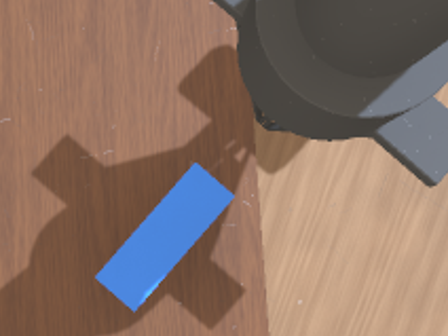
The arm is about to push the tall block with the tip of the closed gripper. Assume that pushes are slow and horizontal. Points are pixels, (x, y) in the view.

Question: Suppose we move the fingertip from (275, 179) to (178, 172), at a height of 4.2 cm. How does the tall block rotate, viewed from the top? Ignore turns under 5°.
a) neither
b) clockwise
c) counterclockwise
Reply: c

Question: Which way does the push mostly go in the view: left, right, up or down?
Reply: left
